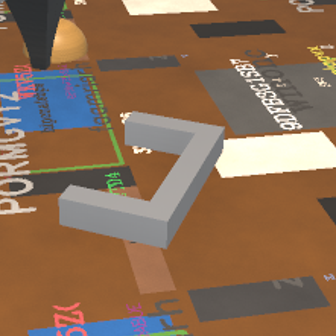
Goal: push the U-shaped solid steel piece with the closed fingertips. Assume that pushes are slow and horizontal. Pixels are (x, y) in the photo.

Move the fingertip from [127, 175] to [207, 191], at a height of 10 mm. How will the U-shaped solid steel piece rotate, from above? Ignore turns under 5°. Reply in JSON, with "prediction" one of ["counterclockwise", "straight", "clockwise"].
{"prediction": "counterclockwise"}
